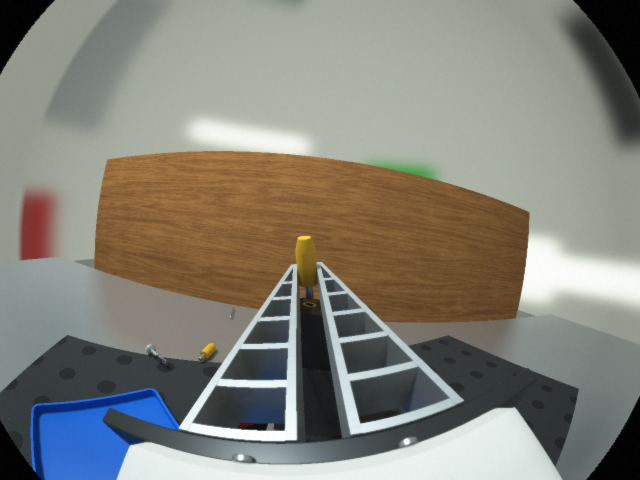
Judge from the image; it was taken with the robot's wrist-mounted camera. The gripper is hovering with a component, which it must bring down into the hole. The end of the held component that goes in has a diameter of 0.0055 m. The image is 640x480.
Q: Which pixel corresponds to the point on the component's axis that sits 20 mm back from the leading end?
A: (307, 269)
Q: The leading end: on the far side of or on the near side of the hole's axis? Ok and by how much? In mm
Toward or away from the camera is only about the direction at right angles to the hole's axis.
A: Hard to tell from this view: probably between 4 mm to the near side and 6 mm to the far side. A closer look or another angle would help.
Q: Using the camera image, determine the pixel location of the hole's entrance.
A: (309, 304)
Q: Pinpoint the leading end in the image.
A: (309, 297)
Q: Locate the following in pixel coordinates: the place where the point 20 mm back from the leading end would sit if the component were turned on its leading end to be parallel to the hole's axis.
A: (313, 267)
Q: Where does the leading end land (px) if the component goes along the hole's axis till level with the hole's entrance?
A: (308, 304)
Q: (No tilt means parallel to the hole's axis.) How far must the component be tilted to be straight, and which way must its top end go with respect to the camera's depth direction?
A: 18 degrees, top end away from the camera
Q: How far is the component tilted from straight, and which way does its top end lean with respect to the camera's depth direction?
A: 18 degrees, top end toward the camera
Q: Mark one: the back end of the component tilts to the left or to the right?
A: left
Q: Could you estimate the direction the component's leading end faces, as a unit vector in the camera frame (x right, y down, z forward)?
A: [0.07, 0.94, 0.33]
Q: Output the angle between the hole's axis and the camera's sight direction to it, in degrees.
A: 73
